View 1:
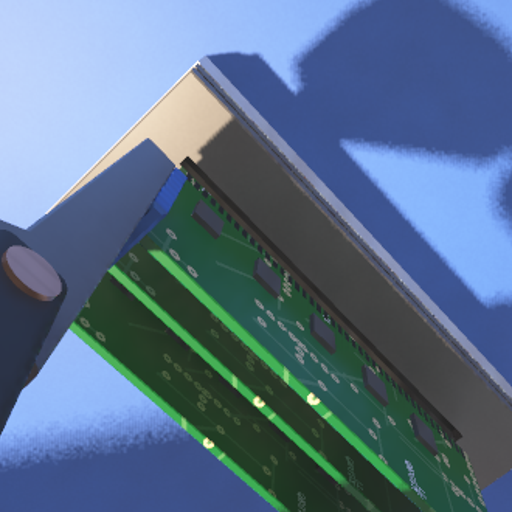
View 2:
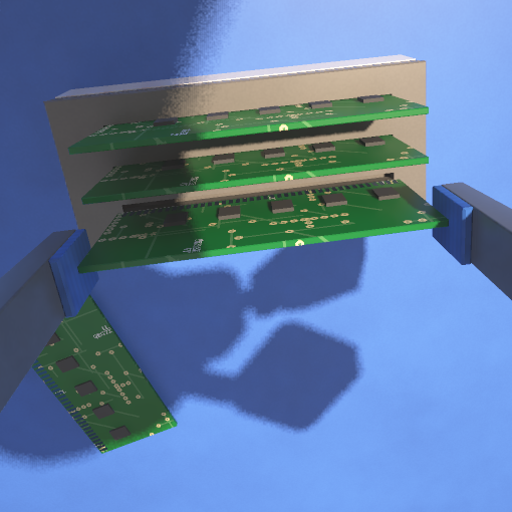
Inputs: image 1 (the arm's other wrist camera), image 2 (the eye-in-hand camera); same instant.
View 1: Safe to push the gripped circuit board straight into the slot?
Yes. It's lined up and straight, so slide it straight in.
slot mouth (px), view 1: (332, 310)
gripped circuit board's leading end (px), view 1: (333, 324)
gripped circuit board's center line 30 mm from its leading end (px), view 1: (341, 405)
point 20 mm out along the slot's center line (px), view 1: (336, 356)
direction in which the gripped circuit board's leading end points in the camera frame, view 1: [0.00, -0.39, 0.92]
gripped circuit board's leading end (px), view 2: (261, 198)
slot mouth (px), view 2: (260, 192)
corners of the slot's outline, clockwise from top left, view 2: (126, 204), (389, 172), (390, 180), (127, 211)
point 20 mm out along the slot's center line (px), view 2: (263, 212)
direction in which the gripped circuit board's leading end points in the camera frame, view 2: [-0.10, -0.35, 0.93]
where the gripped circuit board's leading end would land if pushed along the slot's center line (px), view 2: (260, 192)
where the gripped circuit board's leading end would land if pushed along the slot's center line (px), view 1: (331, 310)
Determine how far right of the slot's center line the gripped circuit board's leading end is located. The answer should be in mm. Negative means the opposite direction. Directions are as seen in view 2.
+0.1
